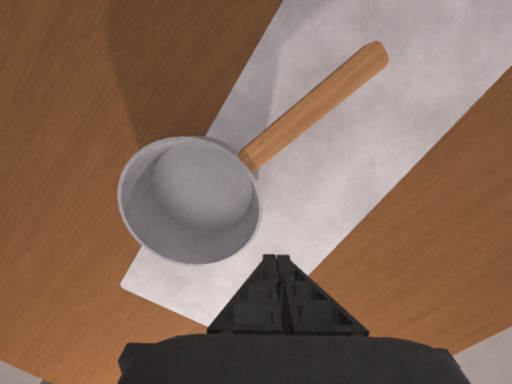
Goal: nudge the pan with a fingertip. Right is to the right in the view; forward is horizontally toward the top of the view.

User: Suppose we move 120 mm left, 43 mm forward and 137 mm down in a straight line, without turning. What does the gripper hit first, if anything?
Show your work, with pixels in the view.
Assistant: Path of the gripper's tip: (275, 270) to (140, 133)
Height above the table: 173 mm to 36 mm
After 160 mm, a finger hits the pan at (157, 142).
Answer: The pan
